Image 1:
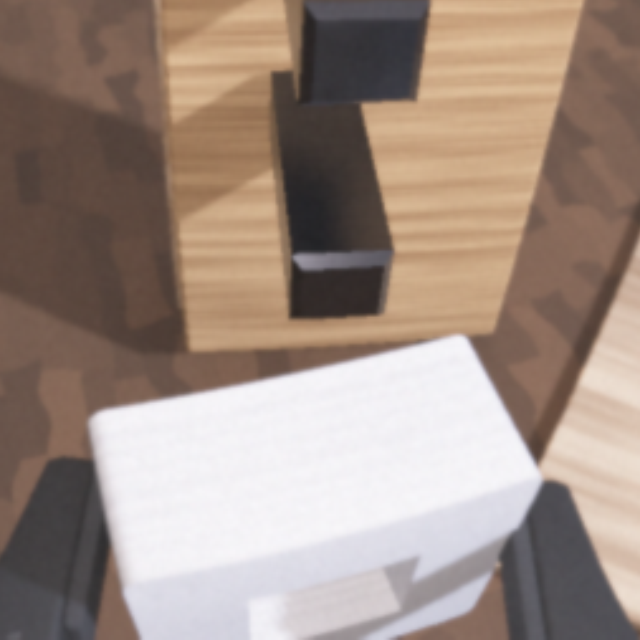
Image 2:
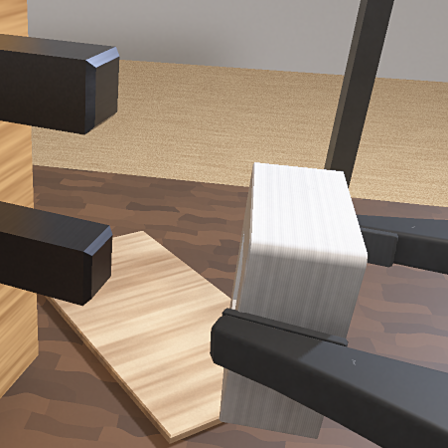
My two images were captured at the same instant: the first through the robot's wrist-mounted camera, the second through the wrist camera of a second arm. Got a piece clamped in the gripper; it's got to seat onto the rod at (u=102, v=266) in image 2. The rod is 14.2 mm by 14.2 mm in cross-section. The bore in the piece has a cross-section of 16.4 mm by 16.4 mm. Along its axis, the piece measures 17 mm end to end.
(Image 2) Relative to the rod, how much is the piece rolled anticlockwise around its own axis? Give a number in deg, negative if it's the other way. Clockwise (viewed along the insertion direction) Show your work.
Across its leading end, its midline runs from (224, 362) to (251, 195)
Matched to the rod, that would run from (224, 362) to (251, 195)
So it's rolled about 0°
=> 0

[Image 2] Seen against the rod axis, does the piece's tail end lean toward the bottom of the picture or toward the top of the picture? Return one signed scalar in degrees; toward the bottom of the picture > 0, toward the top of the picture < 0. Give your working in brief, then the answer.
Leading end at (236, 285)
10 mm back along its center line: (291, 293)
If it were straight, that would be at (290, 298)
The difference has a component of 5.3 px toward the top of the picture
At about 5.42 px/mm, that's 5.3 / 5.42 = 1.0 mm
Its tail end leans asin(1.0 / 10) = 6° that way, so its leading end points toward the bottom of the picture
=> -6

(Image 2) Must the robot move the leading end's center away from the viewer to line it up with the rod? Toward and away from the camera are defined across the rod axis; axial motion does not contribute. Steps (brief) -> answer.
Image 2: leading end at (236, 285), rod at (102, 266)
Image 1: leading end at (281, 468), rod at (341, 294)
Let g be the gap along the axis, d the offset away from image 2's camera, and s the offset downward in image 2
s ≈ -2.8 mm
In image 2 it looks 25.6 mm out along the axis: 0.94 g + 0.34 d = 25.6
In image 1 it looks -9.5 mm across the axis (right is positive): 0.75 d - 0.66 s = -9.5
Solving: g = 32.7 mm, d = -15.1 mm
=> Yes

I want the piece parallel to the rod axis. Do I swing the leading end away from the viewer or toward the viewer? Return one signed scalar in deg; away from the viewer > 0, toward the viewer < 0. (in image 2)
+10
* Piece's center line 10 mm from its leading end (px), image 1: (310, 548)
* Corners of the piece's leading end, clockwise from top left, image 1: (85, 412), (468, 330), (418, 499), (132, 567)
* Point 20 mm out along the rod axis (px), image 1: (362, 413)
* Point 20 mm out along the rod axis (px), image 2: (185, 287)
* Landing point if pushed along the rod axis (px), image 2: (81, 248)
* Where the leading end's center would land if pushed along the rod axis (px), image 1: (260, 248)

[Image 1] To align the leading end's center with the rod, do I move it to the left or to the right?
Right
